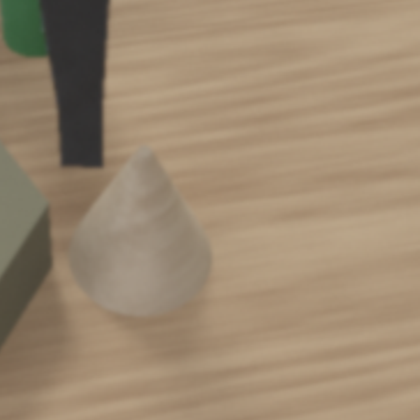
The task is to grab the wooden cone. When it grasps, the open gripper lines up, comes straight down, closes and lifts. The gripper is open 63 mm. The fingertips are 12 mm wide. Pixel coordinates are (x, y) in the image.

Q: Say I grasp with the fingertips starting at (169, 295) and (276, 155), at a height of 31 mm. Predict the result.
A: The fingers miss it, and close on air.
